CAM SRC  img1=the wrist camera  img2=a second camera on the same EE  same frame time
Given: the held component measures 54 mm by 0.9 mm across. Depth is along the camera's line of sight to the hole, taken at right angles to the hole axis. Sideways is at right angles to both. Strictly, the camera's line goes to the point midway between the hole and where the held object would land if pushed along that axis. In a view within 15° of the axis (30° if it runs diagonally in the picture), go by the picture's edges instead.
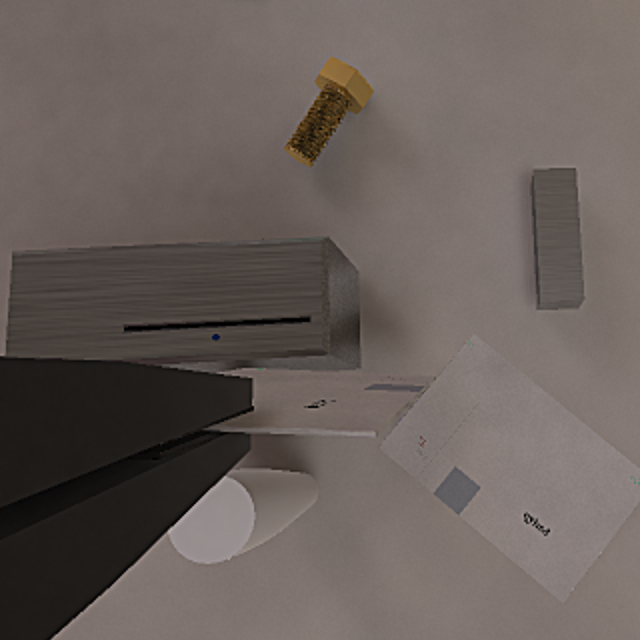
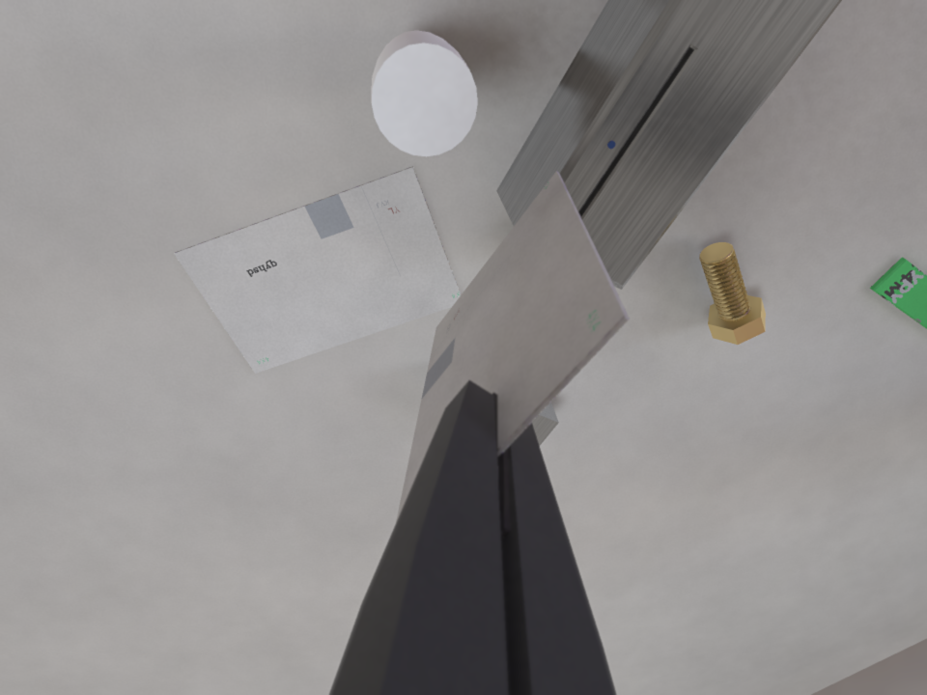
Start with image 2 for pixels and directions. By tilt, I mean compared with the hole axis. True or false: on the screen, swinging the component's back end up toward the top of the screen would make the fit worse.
True
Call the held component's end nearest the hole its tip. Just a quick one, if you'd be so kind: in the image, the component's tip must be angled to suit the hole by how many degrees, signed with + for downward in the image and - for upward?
-6°
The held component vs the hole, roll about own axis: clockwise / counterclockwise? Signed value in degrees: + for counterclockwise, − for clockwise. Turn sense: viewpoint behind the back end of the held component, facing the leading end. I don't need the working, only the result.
-6
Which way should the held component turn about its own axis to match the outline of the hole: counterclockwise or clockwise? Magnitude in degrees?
Counterclockwise, 6 degrees
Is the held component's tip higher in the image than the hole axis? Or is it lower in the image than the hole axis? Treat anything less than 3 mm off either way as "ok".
Lower
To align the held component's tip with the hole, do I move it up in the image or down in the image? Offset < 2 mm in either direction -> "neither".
Up
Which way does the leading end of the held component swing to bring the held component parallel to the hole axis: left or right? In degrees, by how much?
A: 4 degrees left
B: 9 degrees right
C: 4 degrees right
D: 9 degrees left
D
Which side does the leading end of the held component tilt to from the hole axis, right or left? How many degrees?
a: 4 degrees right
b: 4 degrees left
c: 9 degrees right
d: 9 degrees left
c
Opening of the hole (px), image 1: (216, 323)
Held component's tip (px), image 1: (342, 373)
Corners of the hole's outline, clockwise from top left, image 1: (125, 326), (305, 316), (305, 321), (125, 330)
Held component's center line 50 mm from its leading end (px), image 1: (277, 395)
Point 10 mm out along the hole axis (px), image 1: (199, 317)
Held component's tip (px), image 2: (493, 255)
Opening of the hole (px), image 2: (623, 152)
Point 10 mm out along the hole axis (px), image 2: (637, 163)
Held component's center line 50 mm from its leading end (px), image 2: (492, 340)
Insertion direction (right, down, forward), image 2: [-0.11, -0.55, 0.83]
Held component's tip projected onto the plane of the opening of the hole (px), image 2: (490, 246)
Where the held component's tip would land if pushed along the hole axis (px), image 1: (347, 375)
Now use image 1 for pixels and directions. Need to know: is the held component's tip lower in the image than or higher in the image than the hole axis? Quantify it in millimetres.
Lower, 0.5 mm
